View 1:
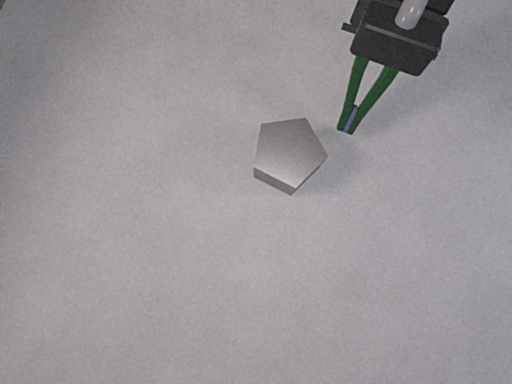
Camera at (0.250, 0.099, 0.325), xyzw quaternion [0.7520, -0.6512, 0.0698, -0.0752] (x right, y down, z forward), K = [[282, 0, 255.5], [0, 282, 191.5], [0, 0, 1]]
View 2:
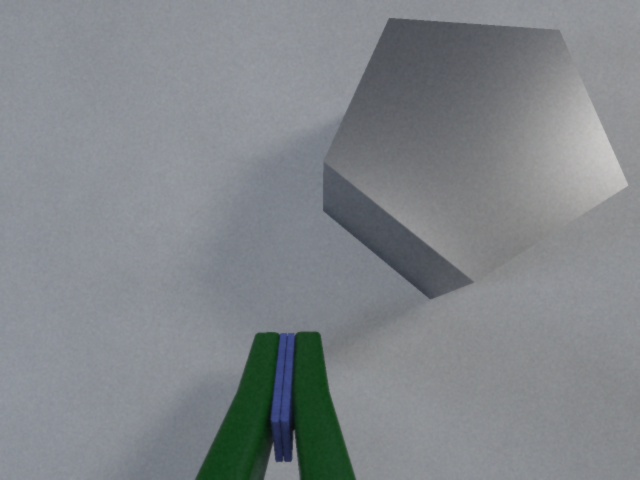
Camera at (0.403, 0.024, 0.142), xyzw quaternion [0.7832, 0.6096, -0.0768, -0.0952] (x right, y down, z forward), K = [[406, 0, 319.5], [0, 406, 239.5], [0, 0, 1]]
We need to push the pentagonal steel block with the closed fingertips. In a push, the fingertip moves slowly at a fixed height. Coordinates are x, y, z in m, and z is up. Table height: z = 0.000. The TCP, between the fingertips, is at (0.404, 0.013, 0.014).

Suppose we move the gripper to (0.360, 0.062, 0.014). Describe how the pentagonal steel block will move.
It slides, and turns clockwise by about 10° (seen from above).

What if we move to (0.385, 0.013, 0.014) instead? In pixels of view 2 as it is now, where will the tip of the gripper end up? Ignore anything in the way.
(275, 293)

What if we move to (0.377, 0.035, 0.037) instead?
(336, 236)
